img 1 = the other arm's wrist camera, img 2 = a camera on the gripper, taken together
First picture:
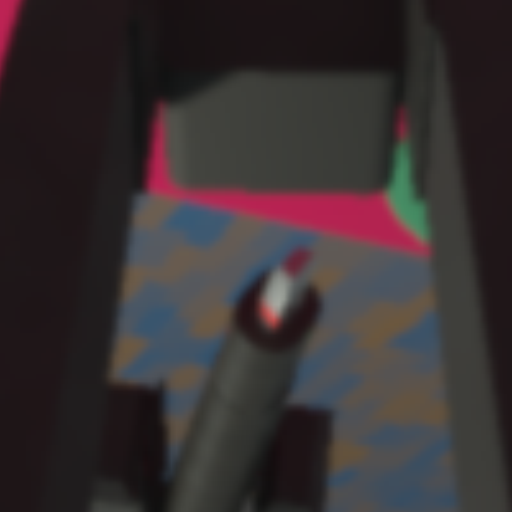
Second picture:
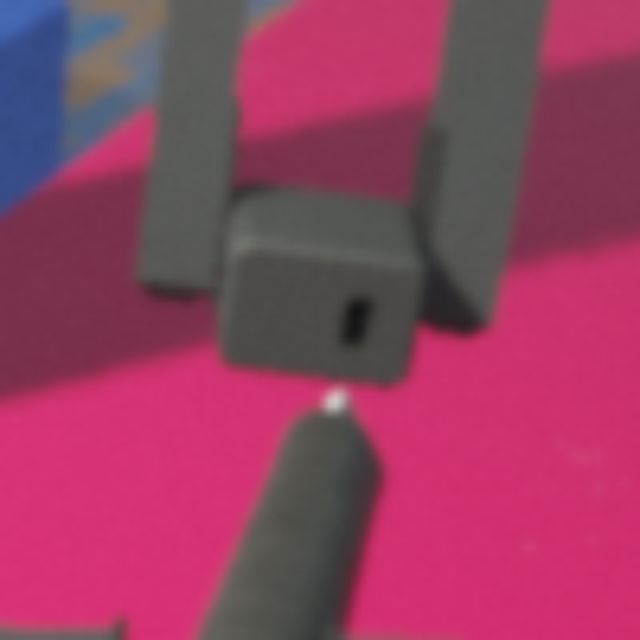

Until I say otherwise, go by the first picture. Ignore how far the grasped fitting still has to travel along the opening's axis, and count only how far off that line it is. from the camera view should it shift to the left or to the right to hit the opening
to the right
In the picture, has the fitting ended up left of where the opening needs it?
Yes
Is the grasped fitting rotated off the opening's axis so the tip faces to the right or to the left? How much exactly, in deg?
10° right
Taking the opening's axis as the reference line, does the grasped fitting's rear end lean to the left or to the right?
Left
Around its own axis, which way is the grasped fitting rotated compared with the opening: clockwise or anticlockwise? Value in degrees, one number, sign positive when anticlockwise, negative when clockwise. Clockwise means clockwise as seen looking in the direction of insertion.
35
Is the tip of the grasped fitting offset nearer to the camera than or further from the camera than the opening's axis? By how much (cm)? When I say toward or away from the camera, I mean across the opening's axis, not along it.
0.02 cm nearer
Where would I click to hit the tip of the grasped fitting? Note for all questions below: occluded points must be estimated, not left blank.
(296, 261)
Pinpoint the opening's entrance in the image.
(319, 133)
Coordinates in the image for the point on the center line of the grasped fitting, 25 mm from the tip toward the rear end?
(248, 386)
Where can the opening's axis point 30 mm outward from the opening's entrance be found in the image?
(310, 318)
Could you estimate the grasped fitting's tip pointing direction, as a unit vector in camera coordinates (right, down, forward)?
[0.17, -0.69, -0.70]
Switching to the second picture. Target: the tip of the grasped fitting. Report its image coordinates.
(349, 414)
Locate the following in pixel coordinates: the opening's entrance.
(356, 323)
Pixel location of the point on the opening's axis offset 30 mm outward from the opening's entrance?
(375, 476)
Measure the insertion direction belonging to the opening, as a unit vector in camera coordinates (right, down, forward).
[0.01, -0.54, 0.84]
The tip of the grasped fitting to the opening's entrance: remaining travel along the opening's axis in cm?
1.97 cm
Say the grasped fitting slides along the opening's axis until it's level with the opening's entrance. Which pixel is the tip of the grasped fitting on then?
(339, 320)
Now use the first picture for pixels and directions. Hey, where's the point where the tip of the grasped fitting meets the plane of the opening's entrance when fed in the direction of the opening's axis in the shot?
(300, 133)
